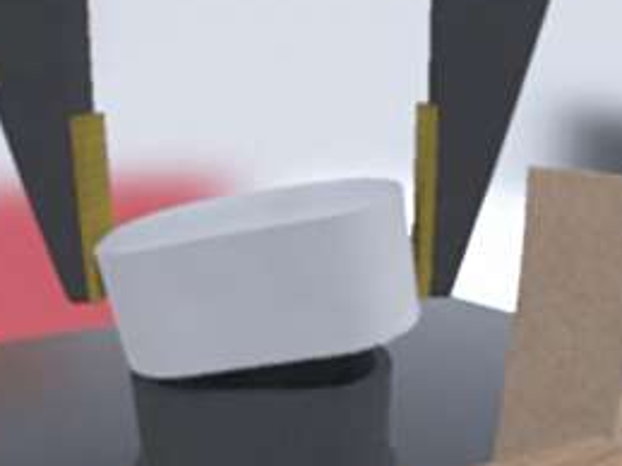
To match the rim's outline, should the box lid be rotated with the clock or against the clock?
against
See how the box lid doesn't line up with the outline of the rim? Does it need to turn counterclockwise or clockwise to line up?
counterclockwise
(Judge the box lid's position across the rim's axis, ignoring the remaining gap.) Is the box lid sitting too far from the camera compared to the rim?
No
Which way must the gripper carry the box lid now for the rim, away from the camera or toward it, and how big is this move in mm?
Away from the camera, 2.6 mm.
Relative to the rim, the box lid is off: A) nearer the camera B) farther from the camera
A
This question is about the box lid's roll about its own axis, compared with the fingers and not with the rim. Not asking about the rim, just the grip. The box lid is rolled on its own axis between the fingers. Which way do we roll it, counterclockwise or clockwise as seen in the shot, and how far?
Counterclockwise, 3°
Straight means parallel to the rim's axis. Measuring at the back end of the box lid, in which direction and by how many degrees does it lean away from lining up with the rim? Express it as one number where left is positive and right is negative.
+9°
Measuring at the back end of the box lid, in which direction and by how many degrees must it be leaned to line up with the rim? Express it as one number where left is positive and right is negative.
-9°
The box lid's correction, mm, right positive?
-2.3 mm
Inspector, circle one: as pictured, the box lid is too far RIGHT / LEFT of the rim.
Right
